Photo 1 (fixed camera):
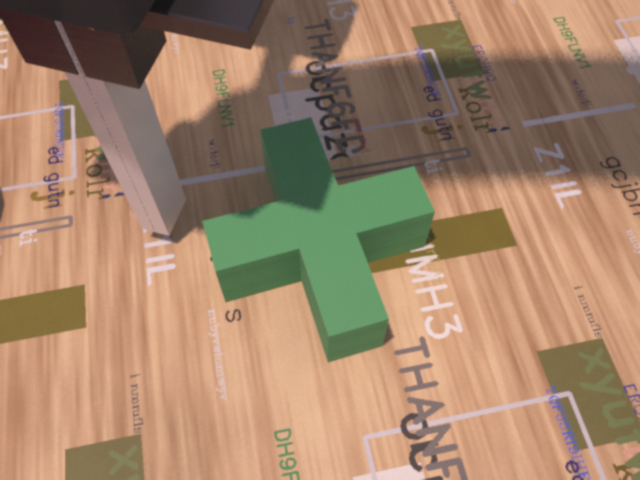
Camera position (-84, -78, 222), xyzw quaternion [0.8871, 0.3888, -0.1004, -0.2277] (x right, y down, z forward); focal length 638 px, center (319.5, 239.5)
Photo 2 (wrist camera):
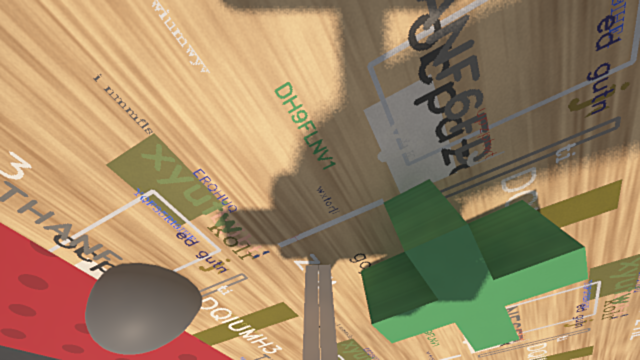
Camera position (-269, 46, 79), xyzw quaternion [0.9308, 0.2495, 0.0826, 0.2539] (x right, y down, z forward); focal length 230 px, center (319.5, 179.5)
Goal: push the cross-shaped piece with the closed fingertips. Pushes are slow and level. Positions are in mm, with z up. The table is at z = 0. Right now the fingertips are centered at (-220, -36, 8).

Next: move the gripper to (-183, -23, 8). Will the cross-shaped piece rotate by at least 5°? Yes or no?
Yes

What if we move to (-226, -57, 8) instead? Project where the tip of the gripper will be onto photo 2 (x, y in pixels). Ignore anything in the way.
(287, 294)
